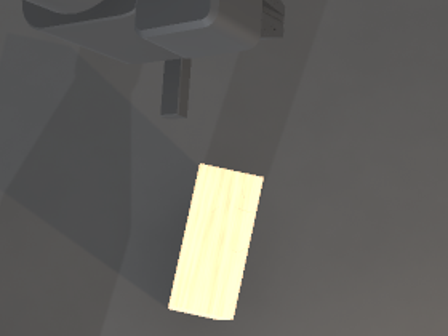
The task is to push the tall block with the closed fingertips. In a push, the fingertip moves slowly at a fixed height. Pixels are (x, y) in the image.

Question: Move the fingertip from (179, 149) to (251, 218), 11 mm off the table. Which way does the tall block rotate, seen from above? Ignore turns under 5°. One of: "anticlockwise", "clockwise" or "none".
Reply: clockwise
